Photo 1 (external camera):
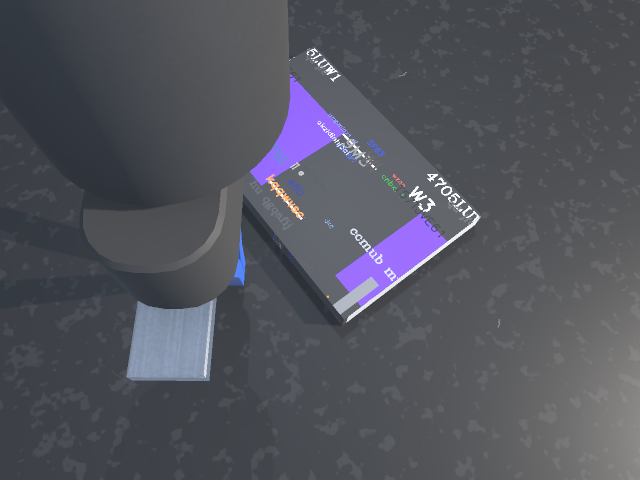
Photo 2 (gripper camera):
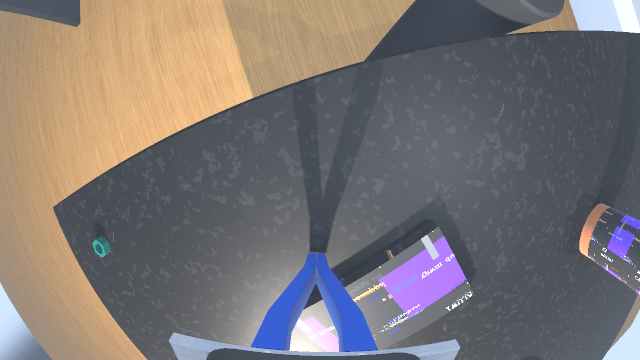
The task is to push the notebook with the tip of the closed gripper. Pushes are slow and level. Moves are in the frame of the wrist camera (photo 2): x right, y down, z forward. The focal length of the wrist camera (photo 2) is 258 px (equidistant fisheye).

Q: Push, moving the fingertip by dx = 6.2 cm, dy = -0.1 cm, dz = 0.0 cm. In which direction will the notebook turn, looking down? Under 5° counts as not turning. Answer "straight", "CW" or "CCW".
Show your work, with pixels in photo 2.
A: The push goes from [316, 261] to [407, 257].
In photo 2, it goes mostly right.
The center of mass is at [385, 306].
The push's line passes above the center of mass.
Pushing right, above the center of mass, turns it clockwise.
Answer: CW
